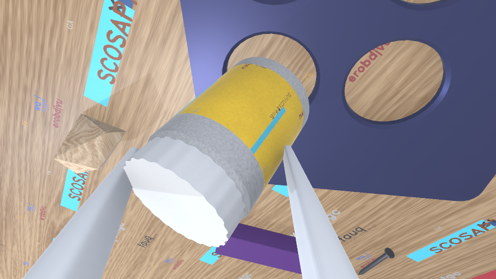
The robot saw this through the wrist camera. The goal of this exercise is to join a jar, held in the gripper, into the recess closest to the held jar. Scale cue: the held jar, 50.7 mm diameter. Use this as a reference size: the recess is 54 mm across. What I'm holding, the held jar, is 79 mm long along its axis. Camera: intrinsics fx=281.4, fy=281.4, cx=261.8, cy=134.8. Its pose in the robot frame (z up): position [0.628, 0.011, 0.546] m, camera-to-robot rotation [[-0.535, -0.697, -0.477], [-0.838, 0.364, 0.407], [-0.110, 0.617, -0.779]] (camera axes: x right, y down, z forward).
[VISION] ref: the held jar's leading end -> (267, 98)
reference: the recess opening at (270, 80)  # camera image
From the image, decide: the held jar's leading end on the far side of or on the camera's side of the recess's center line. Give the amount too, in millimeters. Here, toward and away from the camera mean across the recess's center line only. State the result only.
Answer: Far side, 3.7 mm

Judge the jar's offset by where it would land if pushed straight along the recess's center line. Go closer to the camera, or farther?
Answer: Closer.

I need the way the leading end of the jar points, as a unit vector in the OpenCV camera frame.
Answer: [0.46, -0.60, 0.65]

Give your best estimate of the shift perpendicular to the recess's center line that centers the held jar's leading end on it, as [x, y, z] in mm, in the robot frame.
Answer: [3.1, -2.1, 0.0]

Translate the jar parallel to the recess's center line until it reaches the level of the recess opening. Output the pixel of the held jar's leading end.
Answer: (269, 86)

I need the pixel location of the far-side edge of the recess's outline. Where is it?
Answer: (263, 117)

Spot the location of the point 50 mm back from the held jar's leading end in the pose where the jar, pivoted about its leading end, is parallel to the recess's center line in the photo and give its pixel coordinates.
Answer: (256, 158)

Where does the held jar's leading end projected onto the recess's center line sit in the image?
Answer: (268, 92)

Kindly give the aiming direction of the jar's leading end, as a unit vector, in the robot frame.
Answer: [-0.14, -0.34, -0.93]

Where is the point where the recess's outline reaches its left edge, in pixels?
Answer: (225, 72)

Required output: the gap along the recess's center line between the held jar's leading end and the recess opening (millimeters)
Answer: 13.3 mm

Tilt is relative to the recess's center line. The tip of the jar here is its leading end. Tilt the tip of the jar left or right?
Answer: Left

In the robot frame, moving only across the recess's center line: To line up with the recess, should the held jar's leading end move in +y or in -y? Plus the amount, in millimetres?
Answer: -y, 2.1 mm

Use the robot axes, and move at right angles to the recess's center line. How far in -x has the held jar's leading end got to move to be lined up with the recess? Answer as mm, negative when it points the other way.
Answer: -3.1

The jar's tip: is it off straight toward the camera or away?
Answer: Toward, by 7°.

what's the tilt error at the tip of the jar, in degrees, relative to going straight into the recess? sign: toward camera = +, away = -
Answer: +7°
